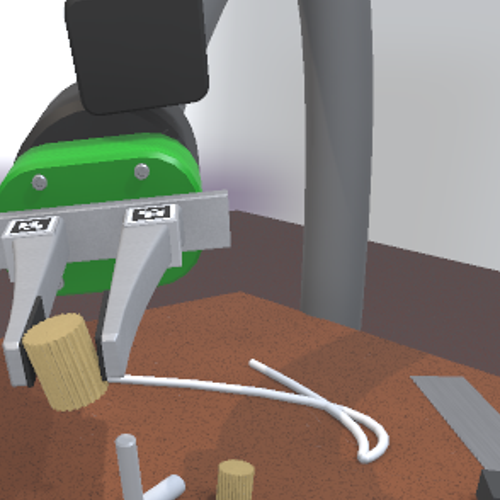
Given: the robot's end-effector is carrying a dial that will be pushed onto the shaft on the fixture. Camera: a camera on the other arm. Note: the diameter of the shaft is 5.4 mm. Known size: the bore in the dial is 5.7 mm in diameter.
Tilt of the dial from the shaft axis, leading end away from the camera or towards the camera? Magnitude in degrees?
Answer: 9.4° towards
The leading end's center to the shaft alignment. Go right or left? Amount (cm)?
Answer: 0.96 cm right
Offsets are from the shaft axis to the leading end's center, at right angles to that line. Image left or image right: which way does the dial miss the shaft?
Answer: Image left
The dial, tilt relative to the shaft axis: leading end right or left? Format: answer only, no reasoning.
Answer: Right
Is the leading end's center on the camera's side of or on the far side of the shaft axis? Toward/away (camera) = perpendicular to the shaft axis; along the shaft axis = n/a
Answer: Far side
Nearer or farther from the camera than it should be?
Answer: farther
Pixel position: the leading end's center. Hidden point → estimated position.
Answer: [79, 394]
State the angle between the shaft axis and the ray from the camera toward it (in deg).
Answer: 50.7
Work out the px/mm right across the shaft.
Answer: 3.9
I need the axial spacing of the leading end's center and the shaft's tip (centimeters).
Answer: 1.54
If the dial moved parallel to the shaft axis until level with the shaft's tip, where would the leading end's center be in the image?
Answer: [88, 441]
